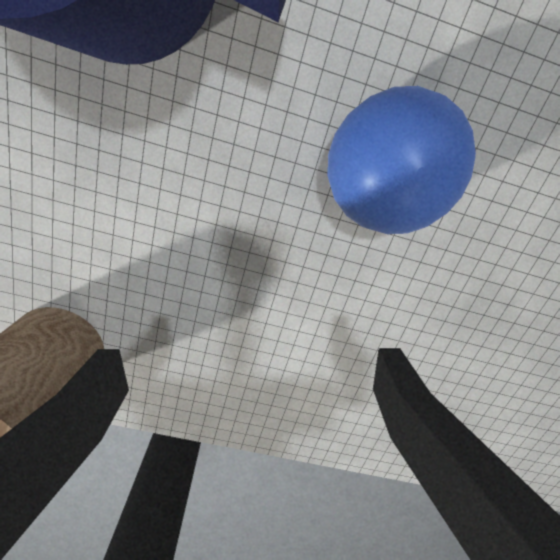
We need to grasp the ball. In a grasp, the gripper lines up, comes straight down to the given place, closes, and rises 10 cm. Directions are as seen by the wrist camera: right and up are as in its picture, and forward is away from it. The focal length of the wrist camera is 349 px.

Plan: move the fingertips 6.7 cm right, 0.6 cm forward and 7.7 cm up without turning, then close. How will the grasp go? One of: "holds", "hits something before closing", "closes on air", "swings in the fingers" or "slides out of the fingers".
holds

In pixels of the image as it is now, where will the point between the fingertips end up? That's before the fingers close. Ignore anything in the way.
(424, 166)

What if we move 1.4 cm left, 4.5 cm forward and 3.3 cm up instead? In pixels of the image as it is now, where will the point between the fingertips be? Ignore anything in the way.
(229, 281)

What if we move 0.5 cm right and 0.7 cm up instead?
(264, 350)

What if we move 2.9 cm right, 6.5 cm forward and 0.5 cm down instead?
(312, 348)
